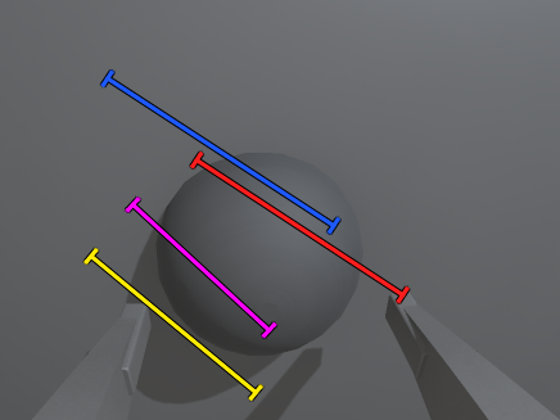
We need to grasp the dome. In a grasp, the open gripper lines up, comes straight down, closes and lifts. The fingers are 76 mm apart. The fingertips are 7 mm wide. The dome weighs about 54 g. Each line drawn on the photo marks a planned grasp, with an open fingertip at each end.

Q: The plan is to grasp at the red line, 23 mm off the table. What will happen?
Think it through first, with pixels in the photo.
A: Open fingertips: [196, 160] and [402, 294]
Way in: clear.
The fingers overlap it by 7 mm from their tips.
They meet a corner or a slope.
That's too steep for friction to hold.
Answer: It slips out of the fingers as they lift.
